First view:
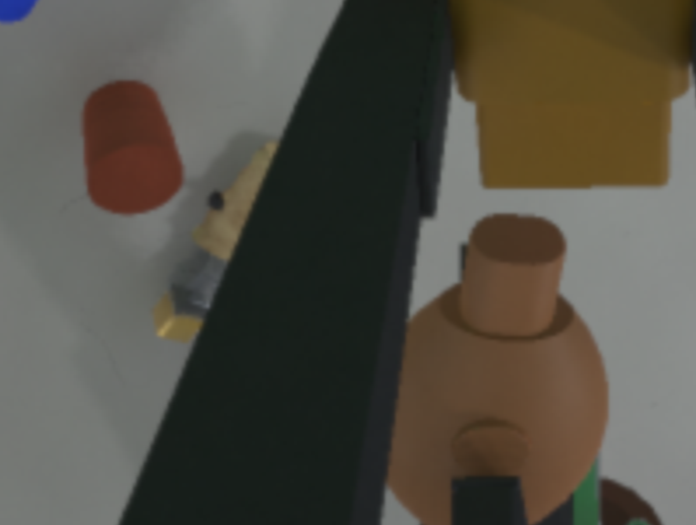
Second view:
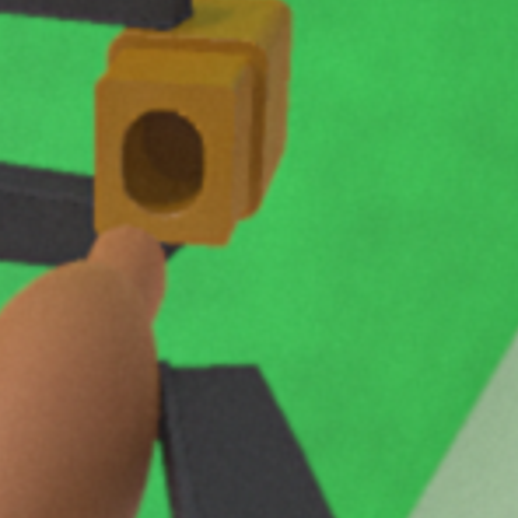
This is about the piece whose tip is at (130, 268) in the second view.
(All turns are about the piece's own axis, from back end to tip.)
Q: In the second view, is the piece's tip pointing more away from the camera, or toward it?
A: Away

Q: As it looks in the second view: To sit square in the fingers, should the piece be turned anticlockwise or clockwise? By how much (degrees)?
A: Clockwise, 2°
